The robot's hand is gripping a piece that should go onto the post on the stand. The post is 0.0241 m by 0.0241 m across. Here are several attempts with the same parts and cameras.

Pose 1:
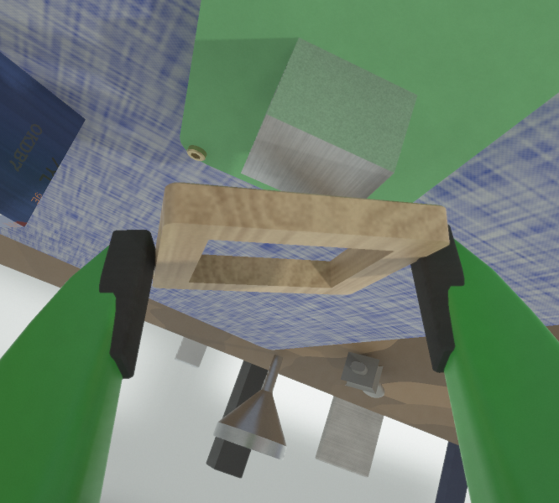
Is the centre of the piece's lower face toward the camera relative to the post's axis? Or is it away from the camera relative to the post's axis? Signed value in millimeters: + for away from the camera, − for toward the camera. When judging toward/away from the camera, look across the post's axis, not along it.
6.3
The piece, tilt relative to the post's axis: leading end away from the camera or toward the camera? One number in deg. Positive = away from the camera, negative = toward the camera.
-4
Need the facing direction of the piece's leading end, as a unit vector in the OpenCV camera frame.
[-0.02, -0.96, 0.27]

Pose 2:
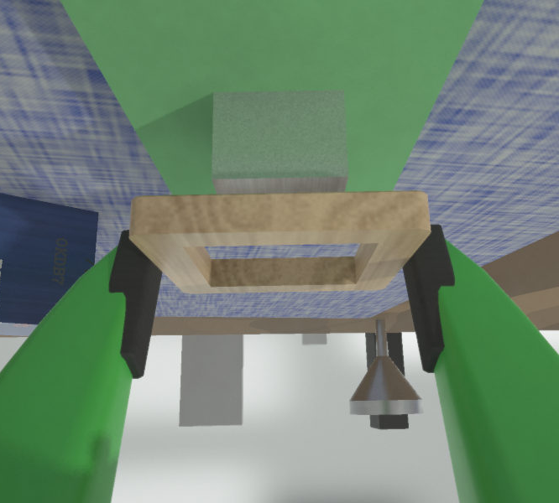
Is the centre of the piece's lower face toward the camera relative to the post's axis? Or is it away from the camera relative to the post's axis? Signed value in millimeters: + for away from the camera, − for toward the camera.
0.0
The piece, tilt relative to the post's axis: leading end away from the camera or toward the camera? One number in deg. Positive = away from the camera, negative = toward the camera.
0
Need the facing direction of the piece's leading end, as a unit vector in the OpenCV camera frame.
[-0.02, -0.96, 0.27]

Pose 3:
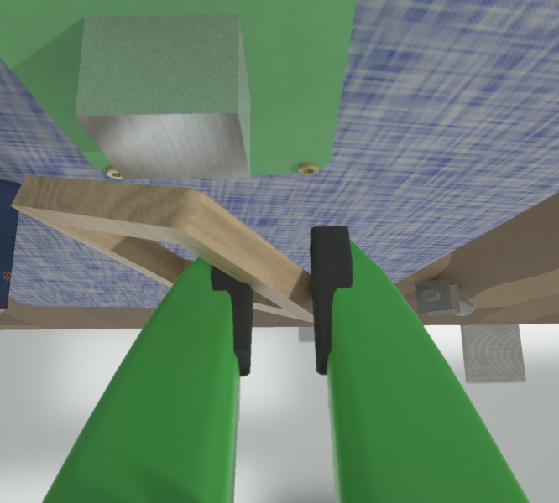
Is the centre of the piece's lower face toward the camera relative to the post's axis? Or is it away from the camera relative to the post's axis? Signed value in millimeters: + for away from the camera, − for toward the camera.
16.3
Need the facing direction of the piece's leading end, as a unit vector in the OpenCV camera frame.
[0.32, -0.91, 0.26]

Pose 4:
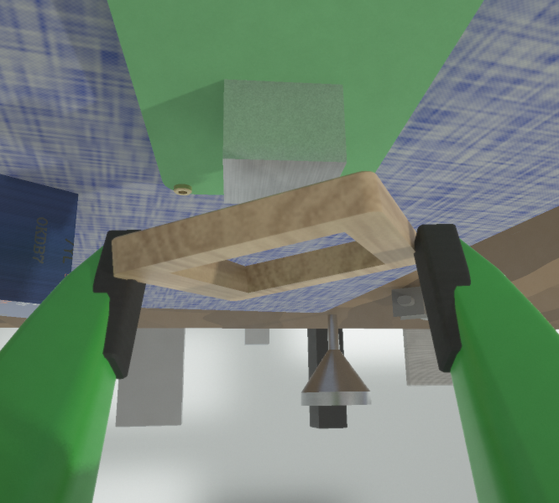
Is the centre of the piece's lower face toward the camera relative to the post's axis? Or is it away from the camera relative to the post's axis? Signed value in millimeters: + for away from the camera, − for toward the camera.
-7.8
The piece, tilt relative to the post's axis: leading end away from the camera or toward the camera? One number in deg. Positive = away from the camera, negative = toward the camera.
-1
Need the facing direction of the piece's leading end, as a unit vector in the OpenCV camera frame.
[-0.14, -0.96, 0.24]
